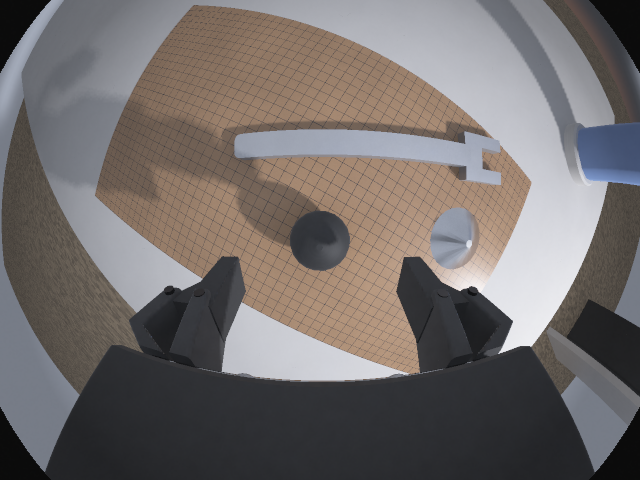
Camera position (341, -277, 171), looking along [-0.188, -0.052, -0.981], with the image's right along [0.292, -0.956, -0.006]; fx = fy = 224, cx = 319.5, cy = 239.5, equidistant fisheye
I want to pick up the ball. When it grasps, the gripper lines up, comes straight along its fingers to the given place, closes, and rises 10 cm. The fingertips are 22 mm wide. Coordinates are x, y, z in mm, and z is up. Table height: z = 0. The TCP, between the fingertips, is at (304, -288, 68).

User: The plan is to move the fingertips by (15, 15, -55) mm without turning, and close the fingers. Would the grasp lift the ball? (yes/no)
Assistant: yes

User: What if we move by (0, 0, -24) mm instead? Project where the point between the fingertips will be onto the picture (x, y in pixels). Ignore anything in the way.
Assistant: (321, 262)

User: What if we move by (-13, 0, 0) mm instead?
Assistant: (313, 299)

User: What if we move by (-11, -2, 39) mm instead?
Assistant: (316, 344)

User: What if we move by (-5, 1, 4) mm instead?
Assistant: (316, 289)

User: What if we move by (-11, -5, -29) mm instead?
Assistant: (323, 278)

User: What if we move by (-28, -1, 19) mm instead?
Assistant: (304, 345)
